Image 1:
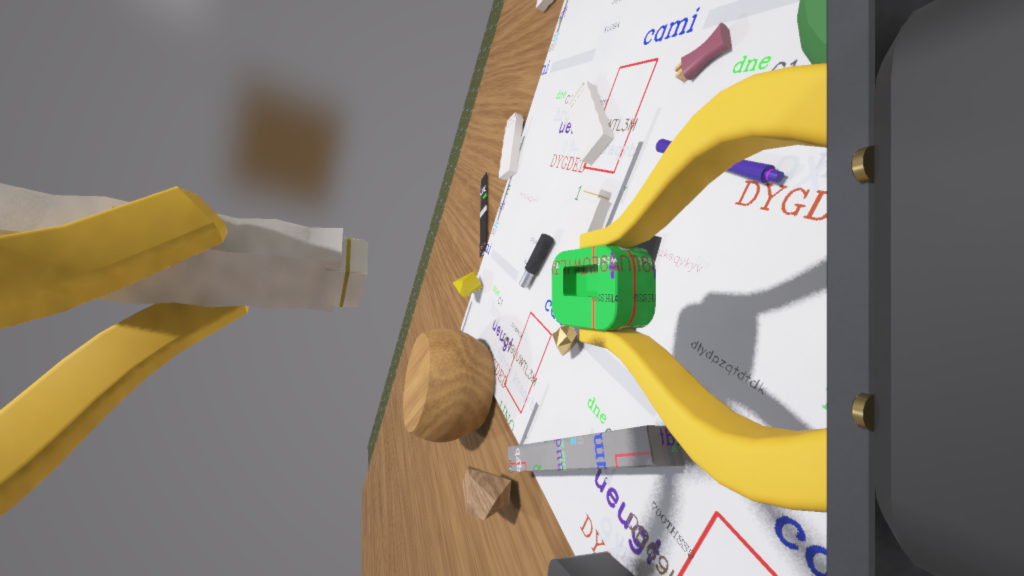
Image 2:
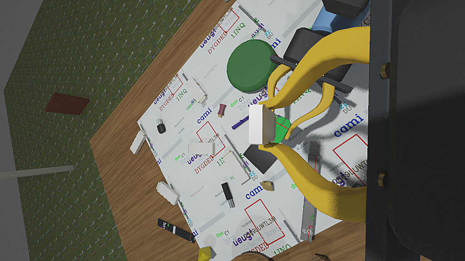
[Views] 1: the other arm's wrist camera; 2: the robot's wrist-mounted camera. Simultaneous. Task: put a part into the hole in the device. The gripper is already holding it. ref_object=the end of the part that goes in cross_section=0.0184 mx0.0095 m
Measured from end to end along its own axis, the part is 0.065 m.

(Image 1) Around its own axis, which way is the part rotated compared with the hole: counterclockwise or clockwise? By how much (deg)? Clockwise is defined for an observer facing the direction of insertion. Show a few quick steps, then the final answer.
Across its tip, its midline runs from (362, 291) to (363, 260)
Matched to the hole, that would run from (361, 293) to (364, 258)
So it's rolled about 28° counterclockwise
=> counterclockwise, 28°
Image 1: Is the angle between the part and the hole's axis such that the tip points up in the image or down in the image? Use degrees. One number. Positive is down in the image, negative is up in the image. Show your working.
Tip at (363, 275)
30 mm back along its center line: (217, 263)
If it were straight, that would be at (217, 273)
The difference has a component of 10.0 px up in the image
At about 4.56 px/mm, that's 10.0 / 4.56 = 2.2 mm
Its tail end leans asin(2.2 / 30) = 4° that way, so its tip points down in the image
=> 4
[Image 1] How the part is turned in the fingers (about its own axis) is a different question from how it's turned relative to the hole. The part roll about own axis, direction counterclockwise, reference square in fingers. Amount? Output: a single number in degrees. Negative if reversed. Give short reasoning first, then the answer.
Across its tip, its midline runs from (362, 291) to (363, 260)
Square in the fingers, that would run from (362, 291) to (363, 260)
So it's rolled about 0°
=> 0
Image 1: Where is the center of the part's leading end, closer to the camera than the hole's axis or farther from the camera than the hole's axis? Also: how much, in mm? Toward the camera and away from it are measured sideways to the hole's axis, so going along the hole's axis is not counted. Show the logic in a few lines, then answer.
Tip at (363, 275), hole at (579, 280)
Gap along the axis ≈ 69.1 mm
Pushed straight in, it lands at (582, 278)
Its miss has a component of 2.9 px closer to the camera
Scale that way ≈ 1.81 px/mm
Offset = 2.9 / 1.81 = 1.6 mm
=> closer, 1.6 mm
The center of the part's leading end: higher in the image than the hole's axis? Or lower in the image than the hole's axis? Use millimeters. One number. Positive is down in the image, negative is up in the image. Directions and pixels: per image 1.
-0.8
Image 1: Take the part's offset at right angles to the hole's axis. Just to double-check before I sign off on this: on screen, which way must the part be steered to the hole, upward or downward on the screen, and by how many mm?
Downward, 0.8 mm
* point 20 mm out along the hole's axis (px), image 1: (528, 280)
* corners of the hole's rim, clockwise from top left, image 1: (563, 266), (598, 263), (598, 297), (563, 295)
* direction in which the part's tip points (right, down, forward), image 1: [0.89, 0.07, 0.45]
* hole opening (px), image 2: (275, 128)
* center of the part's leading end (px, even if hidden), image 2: (271, 127)
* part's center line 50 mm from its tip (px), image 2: (260, 125)
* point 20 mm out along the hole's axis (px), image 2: (274, 128)
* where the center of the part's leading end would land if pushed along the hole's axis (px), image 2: (275, 126)
